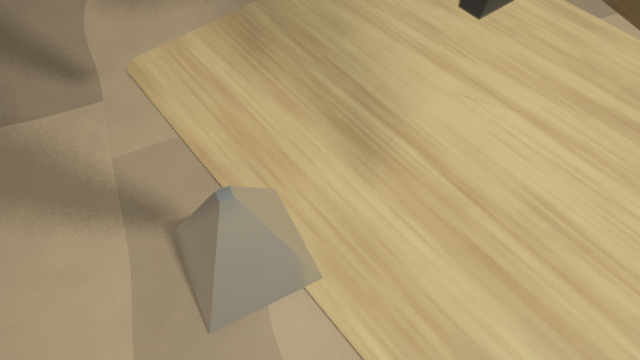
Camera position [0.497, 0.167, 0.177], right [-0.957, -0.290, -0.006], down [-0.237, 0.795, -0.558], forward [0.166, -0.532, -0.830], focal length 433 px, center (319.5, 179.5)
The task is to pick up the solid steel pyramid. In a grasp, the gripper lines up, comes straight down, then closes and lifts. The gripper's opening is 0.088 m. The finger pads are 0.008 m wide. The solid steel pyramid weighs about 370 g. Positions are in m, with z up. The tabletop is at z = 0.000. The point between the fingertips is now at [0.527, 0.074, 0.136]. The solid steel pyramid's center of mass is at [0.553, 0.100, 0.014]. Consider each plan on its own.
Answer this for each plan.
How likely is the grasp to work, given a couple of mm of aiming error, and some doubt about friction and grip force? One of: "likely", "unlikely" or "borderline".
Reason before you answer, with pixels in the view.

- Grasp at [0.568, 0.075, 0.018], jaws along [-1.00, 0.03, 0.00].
Open fingertips: [143, 151] and [324, 203]
Their height above the table: 0.018 m
Way in: clear.
The fingers overlap it by 0.004 m from their tips.
They only catch its edge, so the first finger pushes it aside.
Answer: unlikely

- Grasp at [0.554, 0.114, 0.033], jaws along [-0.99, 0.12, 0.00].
Open fingertips: [116, 205] and [327, 294]
Their height above the table: 0.033 m
Way in: clear.
The fingers overlap it by 0.007 m from their tips.
They meet a corner or a slope.
That's too steep for friction to hold.
Answer: unlikely
